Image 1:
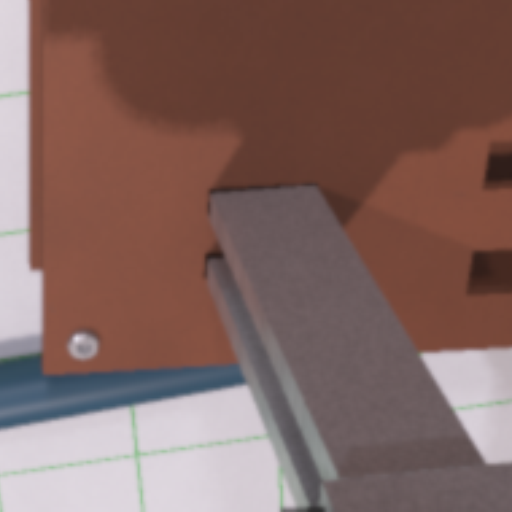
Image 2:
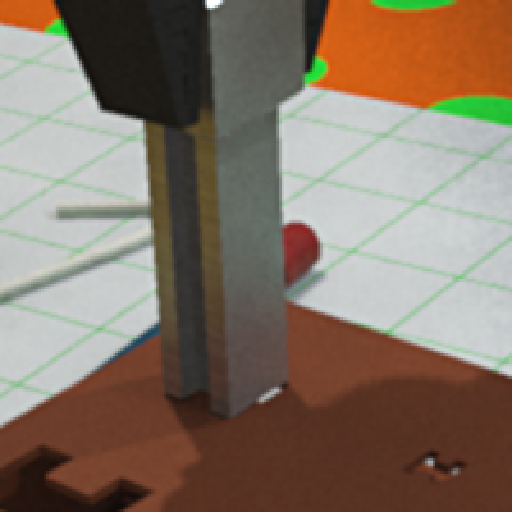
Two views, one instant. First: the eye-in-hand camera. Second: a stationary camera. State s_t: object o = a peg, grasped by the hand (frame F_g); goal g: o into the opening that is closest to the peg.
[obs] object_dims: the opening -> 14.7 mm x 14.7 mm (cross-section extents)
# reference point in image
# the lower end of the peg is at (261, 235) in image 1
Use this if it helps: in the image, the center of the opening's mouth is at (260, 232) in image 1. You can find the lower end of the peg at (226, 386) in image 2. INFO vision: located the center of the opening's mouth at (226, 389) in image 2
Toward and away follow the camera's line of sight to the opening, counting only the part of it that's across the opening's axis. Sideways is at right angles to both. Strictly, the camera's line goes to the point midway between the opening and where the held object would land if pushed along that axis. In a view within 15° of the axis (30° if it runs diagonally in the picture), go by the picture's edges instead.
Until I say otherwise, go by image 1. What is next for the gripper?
It's lined up and straight, so slide it straight in.
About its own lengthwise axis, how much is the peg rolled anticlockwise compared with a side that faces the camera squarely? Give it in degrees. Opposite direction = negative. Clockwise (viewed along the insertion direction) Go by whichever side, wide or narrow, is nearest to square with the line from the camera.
-24
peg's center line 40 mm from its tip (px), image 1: (383, 482)
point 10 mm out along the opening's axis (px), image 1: (282, 283)
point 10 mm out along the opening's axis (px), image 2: (222, 332)
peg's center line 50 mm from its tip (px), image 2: (209, 86)
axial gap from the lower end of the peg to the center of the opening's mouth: 0.5 mm
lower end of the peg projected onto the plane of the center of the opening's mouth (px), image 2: (226, 389)
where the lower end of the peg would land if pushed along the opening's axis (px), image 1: (259, 232)
